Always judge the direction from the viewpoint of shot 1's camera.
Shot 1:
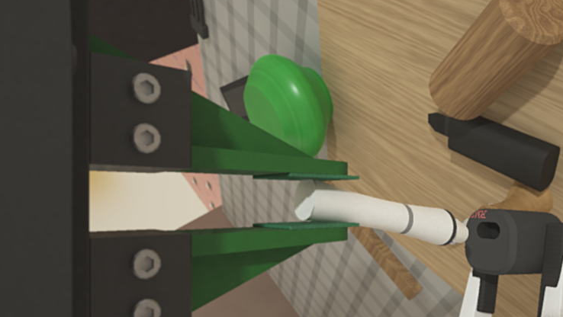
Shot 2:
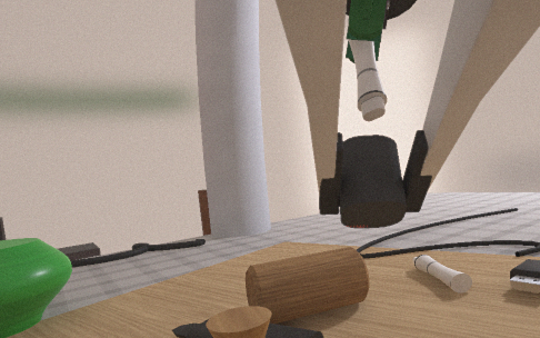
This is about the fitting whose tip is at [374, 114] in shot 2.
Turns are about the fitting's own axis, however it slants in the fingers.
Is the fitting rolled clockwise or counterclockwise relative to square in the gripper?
clockwise
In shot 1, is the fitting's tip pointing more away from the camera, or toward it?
away
